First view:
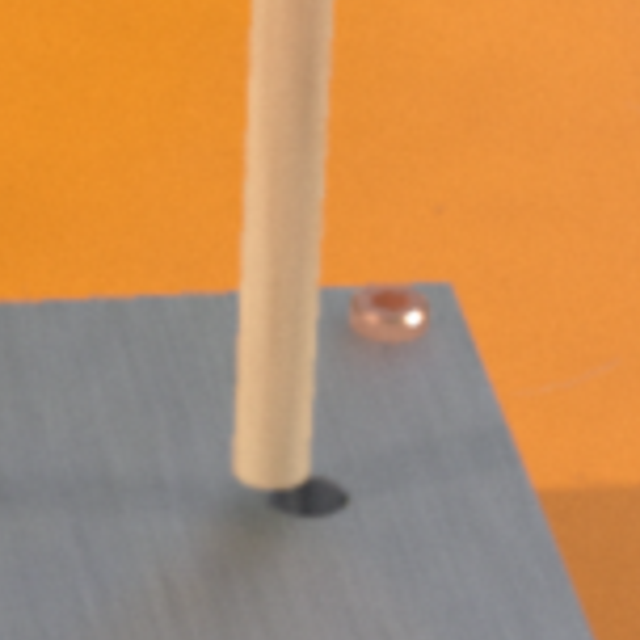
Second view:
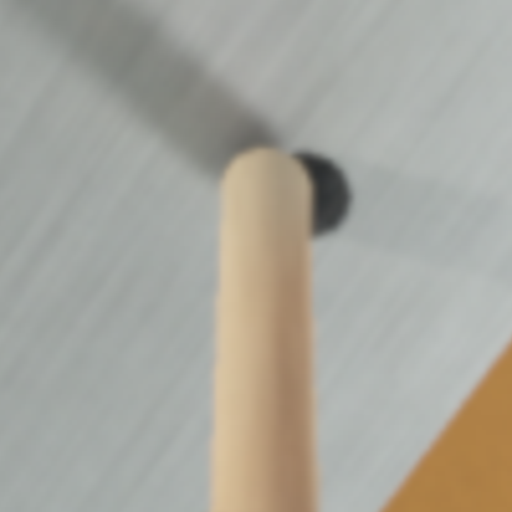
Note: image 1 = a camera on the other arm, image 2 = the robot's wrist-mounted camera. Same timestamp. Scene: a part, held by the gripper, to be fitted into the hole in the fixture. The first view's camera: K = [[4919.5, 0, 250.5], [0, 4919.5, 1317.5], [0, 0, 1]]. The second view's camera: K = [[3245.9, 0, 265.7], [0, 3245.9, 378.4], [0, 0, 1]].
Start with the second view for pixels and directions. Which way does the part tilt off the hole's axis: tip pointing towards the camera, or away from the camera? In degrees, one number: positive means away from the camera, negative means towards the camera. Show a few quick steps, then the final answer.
If it were straight, the part would be seen about 20° from end-on
It's seen about 20° from end-on
Its tail end leans 20 - 20 = 0°
=> 0
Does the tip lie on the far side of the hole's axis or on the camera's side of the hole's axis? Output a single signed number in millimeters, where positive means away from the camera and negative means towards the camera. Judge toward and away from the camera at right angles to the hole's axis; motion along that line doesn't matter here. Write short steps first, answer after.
The second view: tip at [265, 189], hole at [303, 197]
The first view: tip at [271, 469], hole at [307, 496]
Let g be the gap along the axis, d the offset away from the second view's camera, and s the offset to the right in the second view
s ≈ -2.2 mm
In the second view it looks -0.5 mm out along the axis: 0.35 g + 0.94 d + 0.02 s = -0.5
In the first view it looks 1.6 mm out along the axis: 0.86 g - 0.35 d + 0.37 s = 1.6
Solving: g = 2.3 mm, d = -1.3 mm
=> -1.3
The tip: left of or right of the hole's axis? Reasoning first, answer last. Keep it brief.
Tip at [265, 189], hole at [303, 197]
Gap along the axis ≈ 2.3 mm
Pushed straight in, it lands at [265, 175]
Its miss has a component of 37.7 px left
Scale that way ≈ 17.11 px/mm
Offset = 37.7 / 17.11 = 2.2 mm
=> left
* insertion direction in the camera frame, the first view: [-0.04, 0.76, 0.64]
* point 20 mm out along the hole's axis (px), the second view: [307, 328]
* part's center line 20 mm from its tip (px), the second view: [265, 322]
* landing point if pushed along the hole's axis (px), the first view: [269, 499]
